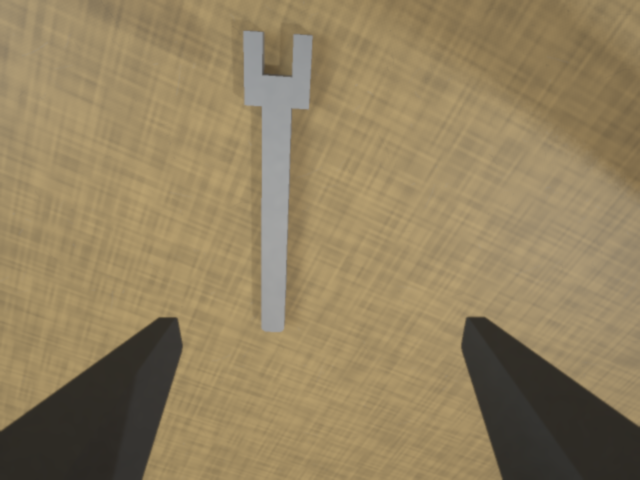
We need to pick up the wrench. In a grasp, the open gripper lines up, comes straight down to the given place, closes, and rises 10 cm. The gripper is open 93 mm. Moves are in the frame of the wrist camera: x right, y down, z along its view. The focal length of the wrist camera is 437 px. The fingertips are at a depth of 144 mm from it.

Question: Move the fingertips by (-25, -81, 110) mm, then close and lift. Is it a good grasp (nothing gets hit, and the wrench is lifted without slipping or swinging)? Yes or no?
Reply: Yes

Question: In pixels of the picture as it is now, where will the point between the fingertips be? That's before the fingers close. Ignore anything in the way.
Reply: (277, 151)

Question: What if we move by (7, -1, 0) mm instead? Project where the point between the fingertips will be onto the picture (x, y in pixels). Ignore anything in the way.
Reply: (342, 327)

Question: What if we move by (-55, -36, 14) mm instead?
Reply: (169, 222)

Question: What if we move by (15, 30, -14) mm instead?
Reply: (374, 441)

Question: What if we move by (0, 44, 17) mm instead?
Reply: (321, 441)

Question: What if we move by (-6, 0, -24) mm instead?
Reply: (300, 349)

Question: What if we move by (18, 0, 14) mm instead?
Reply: (370, 323)

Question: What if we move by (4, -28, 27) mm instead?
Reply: (331, 246)
